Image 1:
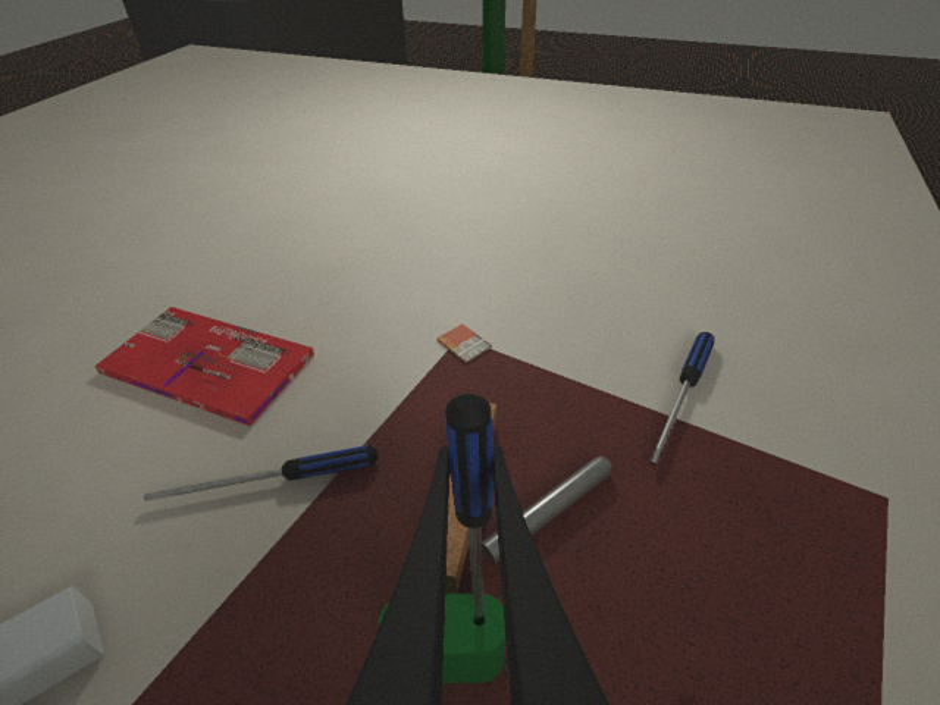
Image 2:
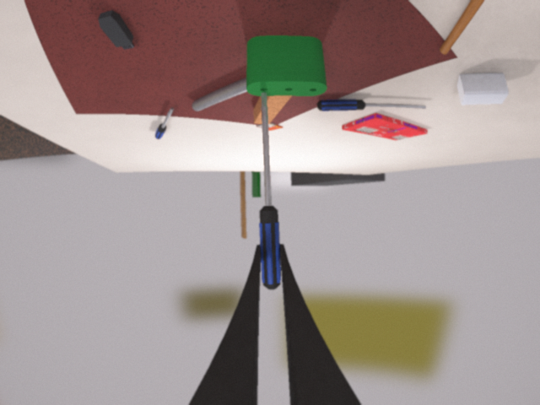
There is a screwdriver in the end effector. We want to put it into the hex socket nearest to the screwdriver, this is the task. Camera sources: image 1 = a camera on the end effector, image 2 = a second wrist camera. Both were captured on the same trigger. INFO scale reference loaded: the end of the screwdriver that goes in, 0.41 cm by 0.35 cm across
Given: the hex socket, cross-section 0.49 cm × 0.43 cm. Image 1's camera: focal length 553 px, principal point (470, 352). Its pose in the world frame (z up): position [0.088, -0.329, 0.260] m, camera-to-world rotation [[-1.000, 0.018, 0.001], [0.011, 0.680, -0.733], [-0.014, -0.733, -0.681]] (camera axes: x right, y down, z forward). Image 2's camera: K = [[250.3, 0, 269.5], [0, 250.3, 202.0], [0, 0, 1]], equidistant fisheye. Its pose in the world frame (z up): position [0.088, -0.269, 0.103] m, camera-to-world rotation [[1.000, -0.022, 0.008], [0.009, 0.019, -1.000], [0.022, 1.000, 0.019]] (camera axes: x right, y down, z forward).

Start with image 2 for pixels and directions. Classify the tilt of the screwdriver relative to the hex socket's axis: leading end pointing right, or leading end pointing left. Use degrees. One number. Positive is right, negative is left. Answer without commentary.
-1

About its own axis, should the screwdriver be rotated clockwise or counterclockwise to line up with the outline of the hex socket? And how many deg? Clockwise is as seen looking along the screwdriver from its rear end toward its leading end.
Unclear from this view: somewhere between 23 degrees clockwise and 10 degrees counterclockwise. I'd look again from closer, or from another side.

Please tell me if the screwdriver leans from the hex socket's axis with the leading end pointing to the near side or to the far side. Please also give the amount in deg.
0 degrees

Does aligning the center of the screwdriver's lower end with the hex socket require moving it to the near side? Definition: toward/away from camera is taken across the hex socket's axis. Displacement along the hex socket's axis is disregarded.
yes

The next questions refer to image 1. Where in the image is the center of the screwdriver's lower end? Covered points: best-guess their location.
(479, 612)

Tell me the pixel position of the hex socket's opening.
(479, 619)

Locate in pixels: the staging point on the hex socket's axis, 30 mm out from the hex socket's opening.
(478, 585)

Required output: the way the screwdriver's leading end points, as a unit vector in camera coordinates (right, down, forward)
[0.03, 0.73, 0.68]

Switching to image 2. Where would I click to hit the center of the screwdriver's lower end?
(263, 93)

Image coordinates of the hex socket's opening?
(263, 89)

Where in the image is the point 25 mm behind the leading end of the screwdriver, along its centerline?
(265, 130)

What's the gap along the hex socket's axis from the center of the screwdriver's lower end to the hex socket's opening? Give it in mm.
1.5 mm

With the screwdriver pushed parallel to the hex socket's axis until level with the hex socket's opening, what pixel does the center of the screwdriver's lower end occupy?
(263, 91)

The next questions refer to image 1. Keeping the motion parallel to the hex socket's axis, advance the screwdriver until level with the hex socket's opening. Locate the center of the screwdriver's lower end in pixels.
(479, 614)
